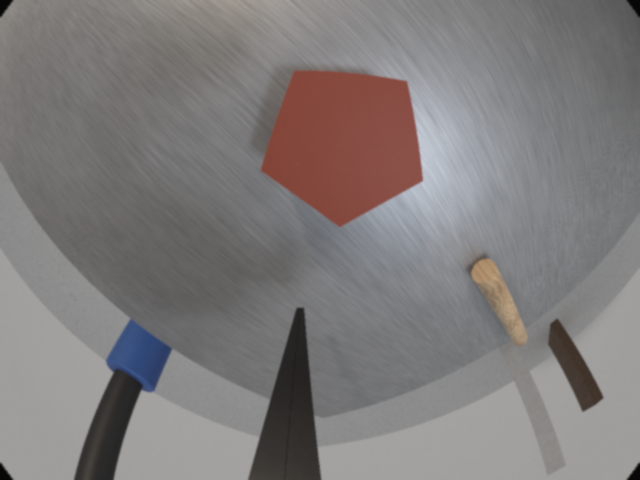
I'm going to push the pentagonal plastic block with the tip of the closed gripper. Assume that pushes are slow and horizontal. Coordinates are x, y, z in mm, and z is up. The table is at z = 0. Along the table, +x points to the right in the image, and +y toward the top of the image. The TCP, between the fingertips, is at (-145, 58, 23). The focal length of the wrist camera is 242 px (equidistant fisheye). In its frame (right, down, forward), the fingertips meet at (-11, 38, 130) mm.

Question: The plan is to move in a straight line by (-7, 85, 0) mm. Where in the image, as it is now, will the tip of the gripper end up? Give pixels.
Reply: (273, 150)

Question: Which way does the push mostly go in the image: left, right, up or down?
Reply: up

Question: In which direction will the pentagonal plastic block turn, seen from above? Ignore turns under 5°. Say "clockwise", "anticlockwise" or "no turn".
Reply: clockwise
